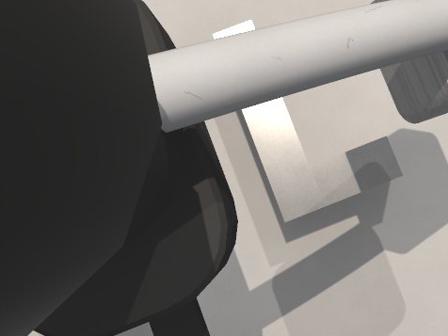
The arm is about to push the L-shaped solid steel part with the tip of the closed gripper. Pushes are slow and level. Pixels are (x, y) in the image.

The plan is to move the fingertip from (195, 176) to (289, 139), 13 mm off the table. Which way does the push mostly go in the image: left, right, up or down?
right

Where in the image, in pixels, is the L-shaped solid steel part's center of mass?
(292, 137)

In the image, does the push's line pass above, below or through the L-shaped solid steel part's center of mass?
Through it

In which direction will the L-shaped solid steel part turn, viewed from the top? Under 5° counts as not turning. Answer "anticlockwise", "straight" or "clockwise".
straight
